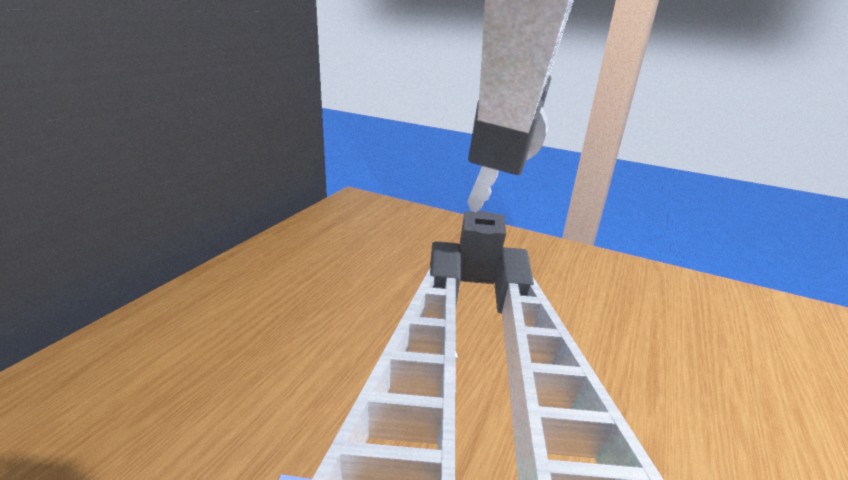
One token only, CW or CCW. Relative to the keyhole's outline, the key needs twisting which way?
CCW

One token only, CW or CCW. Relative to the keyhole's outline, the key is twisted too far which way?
CW

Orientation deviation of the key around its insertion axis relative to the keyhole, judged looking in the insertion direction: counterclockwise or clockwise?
clockwise

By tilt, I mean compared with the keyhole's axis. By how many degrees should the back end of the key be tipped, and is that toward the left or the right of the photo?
10.9°, toward the left.

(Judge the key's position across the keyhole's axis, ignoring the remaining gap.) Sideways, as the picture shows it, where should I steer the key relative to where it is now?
Further right
